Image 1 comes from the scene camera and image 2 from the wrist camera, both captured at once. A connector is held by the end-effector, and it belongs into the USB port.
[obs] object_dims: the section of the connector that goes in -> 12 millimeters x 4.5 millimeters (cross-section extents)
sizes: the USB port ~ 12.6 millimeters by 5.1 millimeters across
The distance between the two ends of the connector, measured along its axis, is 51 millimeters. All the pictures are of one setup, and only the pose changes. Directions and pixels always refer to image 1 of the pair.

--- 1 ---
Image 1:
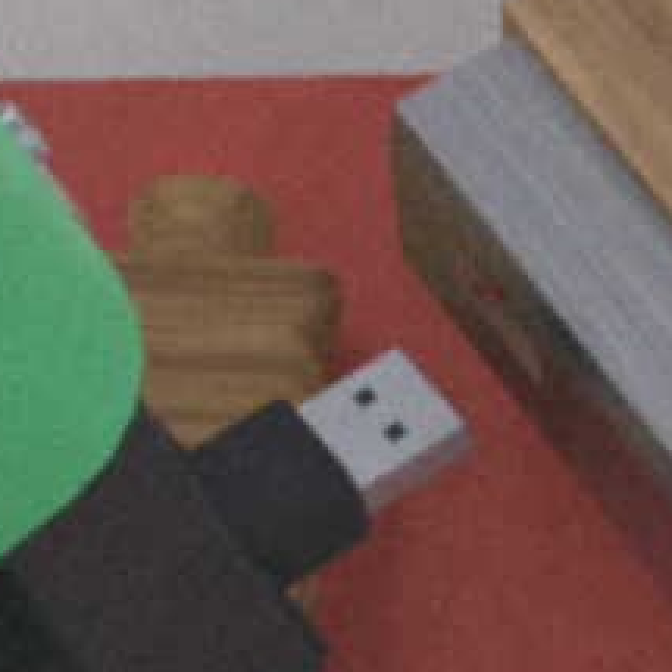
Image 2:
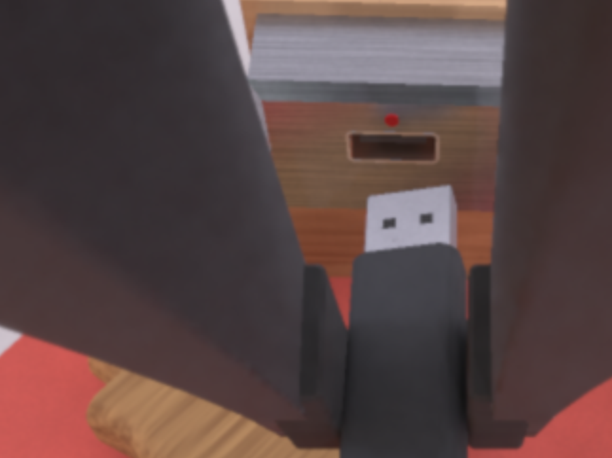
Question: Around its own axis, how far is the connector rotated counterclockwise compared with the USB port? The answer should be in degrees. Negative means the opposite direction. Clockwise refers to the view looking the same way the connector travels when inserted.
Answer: 13
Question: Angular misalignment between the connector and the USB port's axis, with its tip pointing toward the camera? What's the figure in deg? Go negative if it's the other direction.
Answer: 0
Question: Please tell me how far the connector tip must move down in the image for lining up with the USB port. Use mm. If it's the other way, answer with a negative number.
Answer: -3.2
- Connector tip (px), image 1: (435, 398)
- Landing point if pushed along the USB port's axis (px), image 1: (517, 347)
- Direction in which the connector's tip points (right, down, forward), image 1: [0.82, -0.51, 0.24]
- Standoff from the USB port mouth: 9.2 mm

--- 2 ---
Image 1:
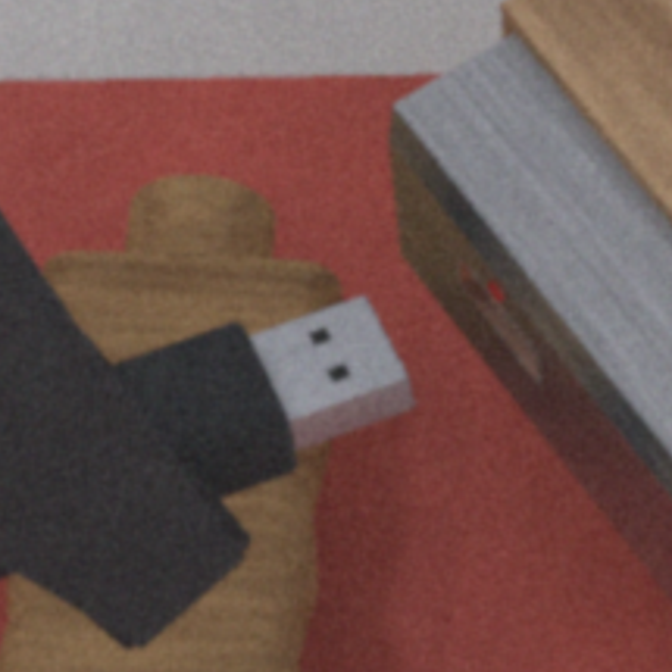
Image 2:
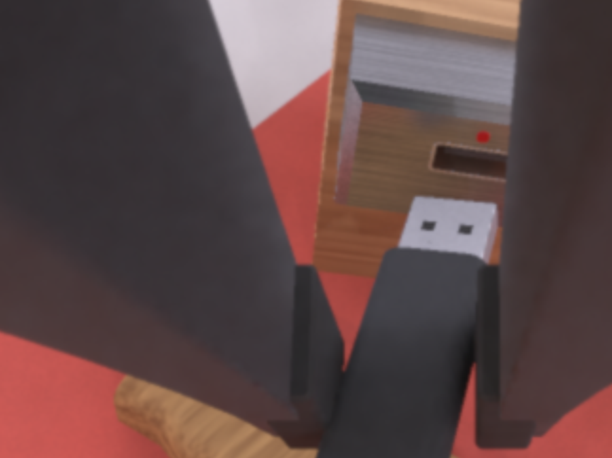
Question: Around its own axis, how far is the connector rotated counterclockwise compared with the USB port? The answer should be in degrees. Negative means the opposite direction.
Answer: 16
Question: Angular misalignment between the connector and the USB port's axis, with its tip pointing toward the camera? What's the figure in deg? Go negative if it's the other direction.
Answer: 5
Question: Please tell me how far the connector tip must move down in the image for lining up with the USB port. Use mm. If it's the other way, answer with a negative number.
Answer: 2.7
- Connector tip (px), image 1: (390, 350)
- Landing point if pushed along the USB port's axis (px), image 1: (481, 295)
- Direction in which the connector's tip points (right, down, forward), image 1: [0.92, -0.34, 0.17]
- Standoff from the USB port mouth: 10.3 mm

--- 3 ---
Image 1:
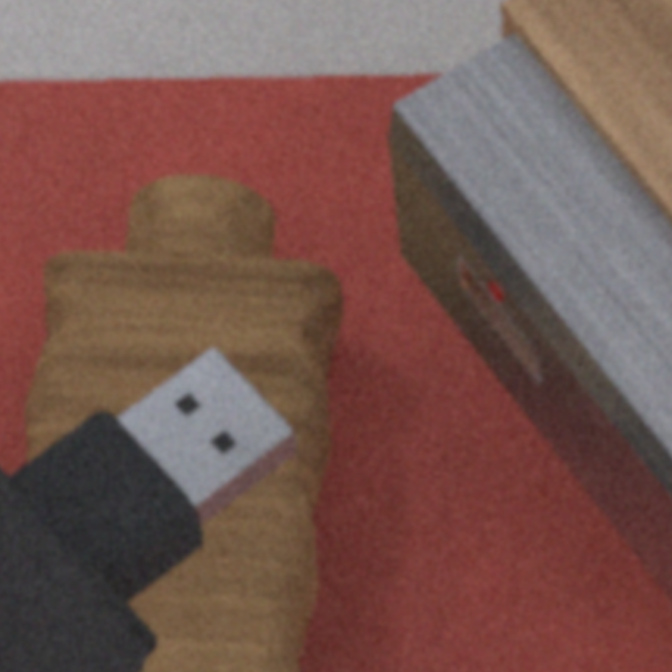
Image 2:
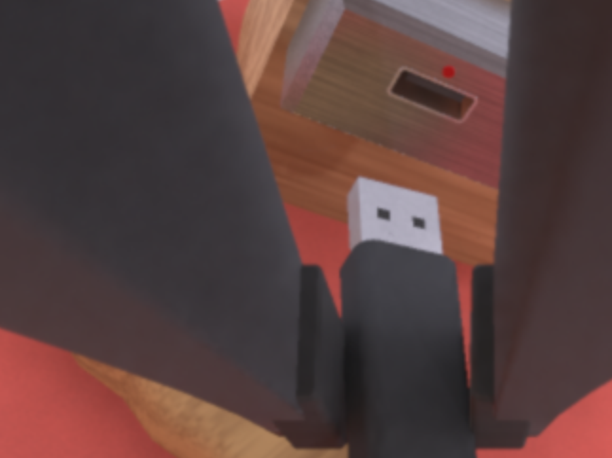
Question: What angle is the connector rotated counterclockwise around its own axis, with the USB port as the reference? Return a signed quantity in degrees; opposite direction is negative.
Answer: 1
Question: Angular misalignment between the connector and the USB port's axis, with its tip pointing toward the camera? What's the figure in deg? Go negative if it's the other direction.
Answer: -3
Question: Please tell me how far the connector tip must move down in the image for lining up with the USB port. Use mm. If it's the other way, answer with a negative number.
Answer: 5.4
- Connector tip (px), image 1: (256, 398)
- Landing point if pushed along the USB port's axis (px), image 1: (462, 273)
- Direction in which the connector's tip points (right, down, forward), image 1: [0.76, -0.59, 0.28]
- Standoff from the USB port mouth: 23.1 mm
